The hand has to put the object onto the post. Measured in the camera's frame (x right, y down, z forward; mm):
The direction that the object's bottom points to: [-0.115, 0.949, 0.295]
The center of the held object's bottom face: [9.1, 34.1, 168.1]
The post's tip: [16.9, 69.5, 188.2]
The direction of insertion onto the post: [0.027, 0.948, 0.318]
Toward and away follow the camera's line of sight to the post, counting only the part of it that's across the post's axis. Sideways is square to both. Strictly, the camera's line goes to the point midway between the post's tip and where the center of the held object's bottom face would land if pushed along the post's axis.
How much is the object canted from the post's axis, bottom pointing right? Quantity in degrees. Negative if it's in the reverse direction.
-8
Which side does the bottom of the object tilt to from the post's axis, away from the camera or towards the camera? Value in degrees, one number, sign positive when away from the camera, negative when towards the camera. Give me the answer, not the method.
-2
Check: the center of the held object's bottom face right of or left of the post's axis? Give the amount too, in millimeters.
Left, 6.2 mm
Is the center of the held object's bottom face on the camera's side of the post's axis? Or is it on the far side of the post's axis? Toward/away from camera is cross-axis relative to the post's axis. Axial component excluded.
Camera's side
